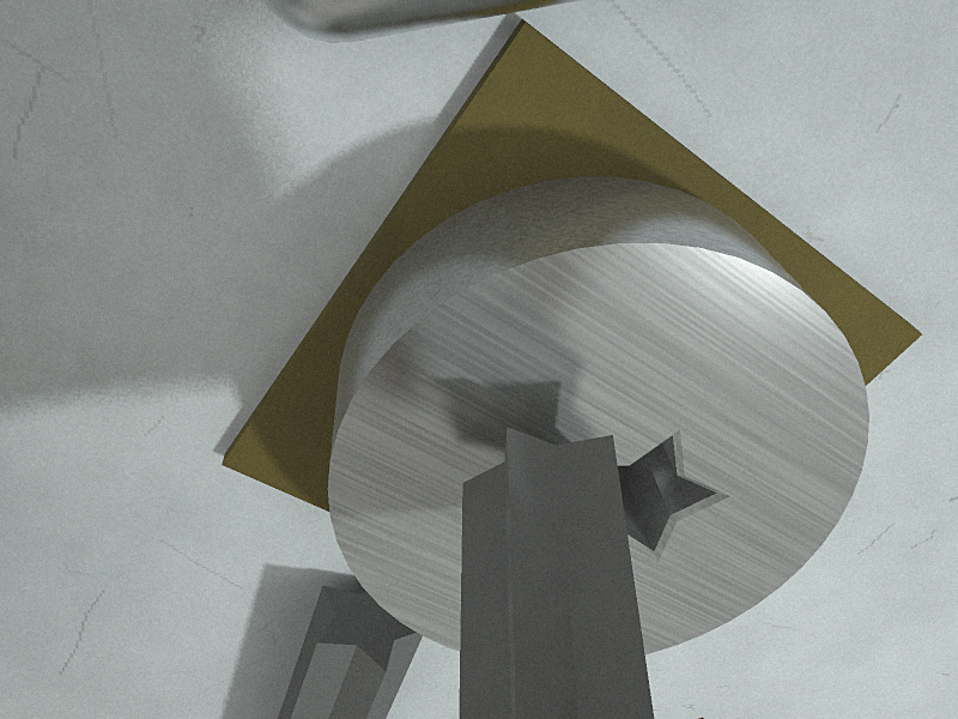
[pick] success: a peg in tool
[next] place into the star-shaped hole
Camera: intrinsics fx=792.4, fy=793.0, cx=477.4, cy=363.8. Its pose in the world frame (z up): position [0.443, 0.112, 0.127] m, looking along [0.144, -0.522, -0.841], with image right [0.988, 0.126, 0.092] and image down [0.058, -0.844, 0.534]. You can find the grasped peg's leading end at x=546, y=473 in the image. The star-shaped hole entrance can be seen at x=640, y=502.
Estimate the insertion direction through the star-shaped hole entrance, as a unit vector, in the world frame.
[0.00, 0.00, -1.00]
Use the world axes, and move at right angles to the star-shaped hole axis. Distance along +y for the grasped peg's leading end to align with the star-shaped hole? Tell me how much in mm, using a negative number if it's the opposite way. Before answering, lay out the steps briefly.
Move right ≈ 12.5 mm, along [0.90, 0.43, 0.00]
Move to the far side ≈ 18.1 mm, along [0.43, -0.90, 0.00]
y: 12.5 × 0.43 + 18.1 × -0.9 = -10.9 mm
Final answer: -10.9
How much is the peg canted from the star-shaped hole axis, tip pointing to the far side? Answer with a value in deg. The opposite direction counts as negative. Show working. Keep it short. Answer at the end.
Tip at x=546, y=473
30 mm back along its center line: x=561, y=675
If it were straight, that would be at x=588, y=640
The difference has a component of 34.2 px to the far side
At about 5.31 px/mm, that's 34.2 / 5.31 = 6.4 mm
Its rear end leans asin(6.4 / 30) = 12° that way, so its tip points to the near side
Final answer: -12
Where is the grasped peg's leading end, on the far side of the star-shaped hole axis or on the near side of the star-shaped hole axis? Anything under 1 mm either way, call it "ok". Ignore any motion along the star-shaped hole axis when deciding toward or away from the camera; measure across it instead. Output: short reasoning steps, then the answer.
Tip at x=546, y=473, star-shaped hole at x=640, y=502
Gap along the axis ≈ 6.8 mm
Pushed straight in, it lands at x=539, y=445
Its miss has a component of 84.0 px to the near side
Scale that way ≈ 4.65 px/mm
Offset = 84.0 / 4.65 = 18.1 mm
Final answer: Near side
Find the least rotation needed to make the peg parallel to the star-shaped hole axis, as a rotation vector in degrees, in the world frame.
[-15, 3, 0]
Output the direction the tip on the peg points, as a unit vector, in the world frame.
[0.06, 0.26, -0.96]
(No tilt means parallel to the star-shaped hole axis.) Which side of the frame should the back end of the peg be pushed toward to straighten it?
Right
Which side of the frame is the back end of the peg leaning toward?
Left
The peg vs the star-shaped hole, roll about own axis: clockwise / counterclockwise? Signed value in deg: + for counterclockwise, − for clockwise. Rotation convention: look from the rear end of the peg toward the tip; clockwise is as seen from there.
-24
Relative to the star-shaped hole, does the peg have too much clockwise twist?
Yes.
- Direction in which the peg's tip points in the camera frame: [0.00, -0.73, 0.68]
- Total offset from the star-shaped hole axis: 22.0 mm
